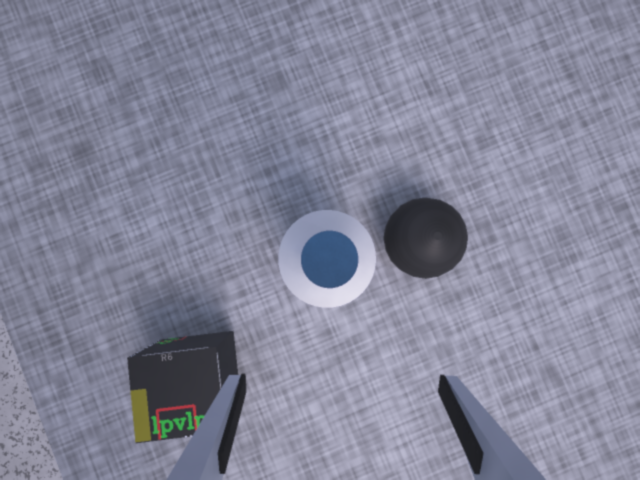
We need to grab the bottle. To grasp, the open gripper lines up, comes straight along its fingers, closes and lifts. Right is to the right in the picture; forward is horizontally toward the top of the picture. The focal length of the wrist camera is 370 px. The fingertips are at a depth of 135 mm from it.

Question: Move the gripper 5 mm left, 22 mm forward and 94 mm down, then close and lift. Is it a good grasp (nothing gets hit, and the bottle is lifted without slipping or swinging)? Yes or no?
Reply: No

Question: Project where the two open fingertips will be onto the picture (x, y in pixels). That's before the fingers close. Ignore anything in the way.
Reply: [267, 294] and [380, 294]
